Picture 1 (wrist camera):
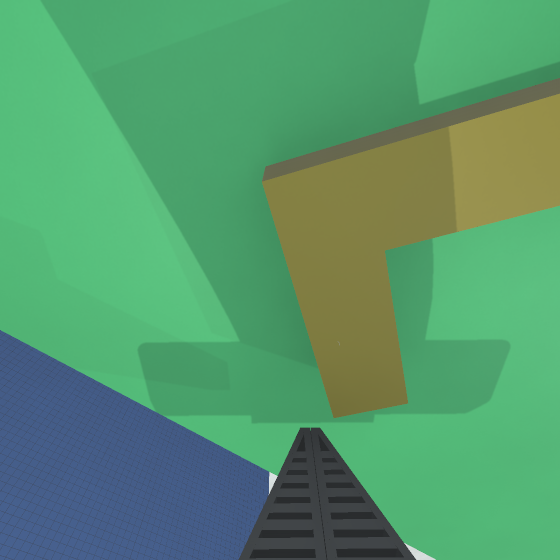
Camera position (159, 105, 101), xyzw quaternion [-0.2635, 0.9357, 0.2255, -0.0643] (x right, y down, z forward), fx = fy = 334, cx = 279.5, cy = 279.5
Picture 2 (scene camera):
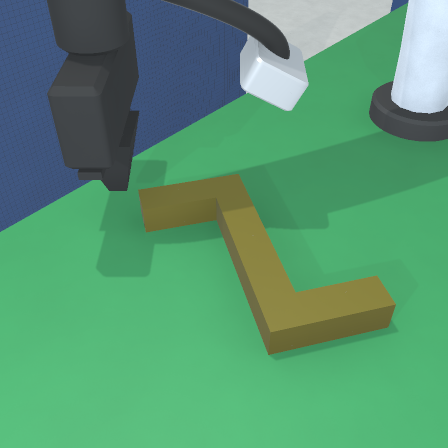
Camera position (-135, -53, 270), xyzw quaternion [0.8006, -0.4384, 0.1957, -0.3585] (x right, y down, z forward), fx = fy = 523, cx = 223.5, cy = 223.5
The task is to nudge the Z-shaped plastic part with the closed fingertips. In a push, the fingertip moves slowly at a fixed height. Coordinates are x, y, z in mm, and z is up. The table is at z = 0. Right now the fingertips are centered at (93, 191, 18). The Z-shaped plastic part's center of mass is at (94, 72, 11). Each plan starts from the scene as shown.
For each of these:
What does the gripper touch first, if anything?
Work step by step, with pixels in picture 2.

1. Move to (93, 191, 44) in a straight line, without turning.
Path of the gripper's tip: (118, 188) to (114, 161)
Height above the table: 18 mm to 44 mm
Nothing is in the way.
Answer: Nothing

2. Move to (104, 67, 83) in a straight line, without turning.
Path of the gripper's tip: (118, 188) to (269, 163)
Height above the table: 18 mm to 83 mm
Nothing is in the way.
Answer: Nothing
